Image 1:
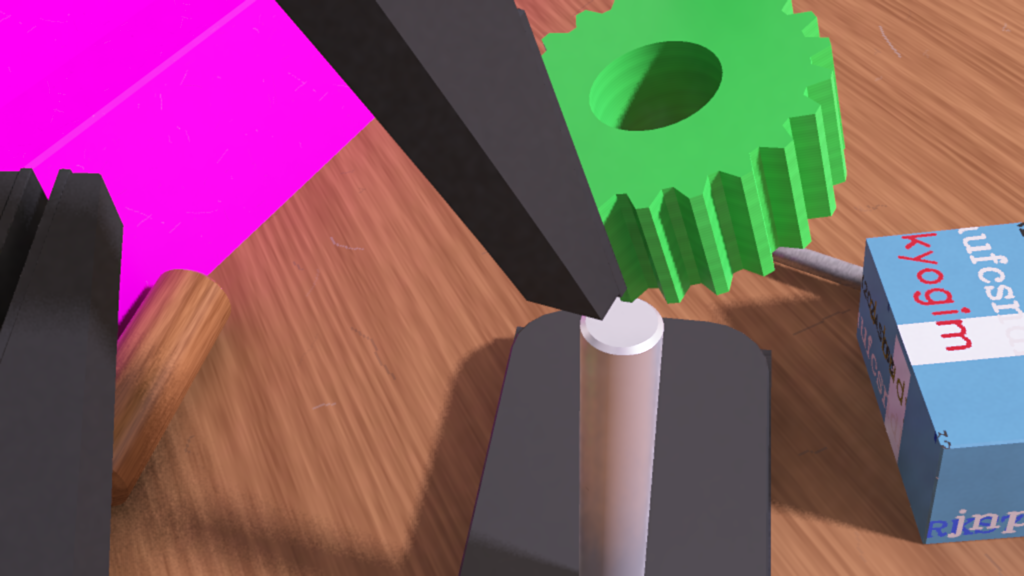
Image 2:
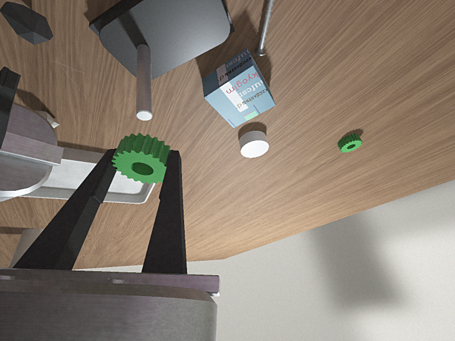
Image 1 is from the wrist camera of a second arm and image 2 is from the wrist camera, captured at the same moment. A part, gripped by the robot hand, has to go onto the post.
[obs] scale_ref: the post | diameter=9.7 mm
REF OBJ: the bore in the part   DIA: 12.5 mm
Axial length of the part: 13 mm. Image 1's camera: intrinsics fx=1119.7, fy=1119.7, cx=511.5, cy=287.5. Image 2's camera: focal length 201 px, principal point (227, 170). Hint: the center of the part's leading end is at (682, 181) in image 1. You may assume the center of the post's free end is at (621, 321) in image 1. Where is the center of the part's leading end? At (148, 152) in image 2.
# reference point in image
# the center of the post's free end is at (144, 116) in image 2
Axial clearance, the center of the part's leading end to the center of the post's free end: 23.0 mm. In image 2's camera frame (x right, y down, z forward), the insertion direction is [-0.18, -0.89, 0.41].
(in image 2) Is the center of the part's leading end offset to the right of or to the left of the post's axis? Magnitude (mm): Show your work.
Leading end at (148, 152), post at (144, 116)
Gap along the axis ≈ 23.0 mm
Pushed straight on, it lands at (147, 122)
Its miss has a component of 3.3 px to the right
Scale that way ≈ 1.69 px/mm
Offset = 3.3 / 1.69 = 2.0 mm
=> 2.0 mm right
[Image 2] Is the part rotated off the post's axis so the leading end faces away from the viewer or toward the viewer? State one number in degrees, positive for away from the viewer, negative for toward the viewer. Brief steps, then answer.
Leading end at (148, 152)
10 mm back along its center line: (143, 165)
If it were straight, that would be at (148, 167)
The difference has a component of 0.9 px toward the viewer
At about 0.81 px/mm, that's 0.9 / 0.81 = 1.1 mm
Its back end leans asin(1.1 / 10) = 6° that way, so its leading end points away from the viewer
=> 6
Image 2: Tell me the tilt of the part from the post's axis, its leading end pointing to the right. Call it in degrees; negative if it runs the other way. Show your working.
Leading end at (148, 152)
10 mm back along its center line: (143, 165)
If it were straight, that would be at (148, 167)
The difference has a component of 4.8 px to the left
At about 1.86 px/mm, that's 4.8 / 1.86 = 2.6 mm
Its back end leans asin(2.6 / 10) = 15° that way, so its leading end points to the right
=> 15
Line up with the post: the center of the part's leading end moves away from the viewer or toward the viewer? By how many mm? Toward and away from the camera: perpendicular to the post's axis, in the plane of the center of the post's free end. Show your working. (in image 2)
Image 2: leading end at (148, 152), post at (144, 116)
Image 1: leading end at (682, 181), post at (621, 321)
Let g be the gap along the axis, d the offset away from image 2's camera, and s the offset to the right in image 2
s ≈ 2.0 mm
In image 2 it looks 21.1 mm out along the axis: 0.76 g + 0.65 d - 0.01 s = 21.1
In image 1 it looks 14.3 mm out along the axis: 0.7 g - 0.51 d + 0.5 s = 14.3
Solving: g = 23.0 mm, d = 5.5 mm
=> 5.5 mm toward
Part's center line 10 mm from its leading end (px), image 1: (660, 105)
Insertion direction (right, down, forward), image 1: [0.04, 0.72, 0.69]
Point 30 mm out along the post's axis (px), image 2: (144, 157)
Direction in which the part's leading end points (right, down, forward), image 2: [0.03, -0.81, 0.59]
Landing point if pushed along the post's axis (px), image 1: (668, 339)
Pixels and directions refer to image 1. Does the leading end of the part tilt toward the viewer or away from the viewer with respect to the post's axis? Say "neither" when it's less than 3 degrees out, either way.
Away
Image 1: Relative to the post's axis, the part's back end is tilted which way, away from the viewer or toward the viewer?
Toward
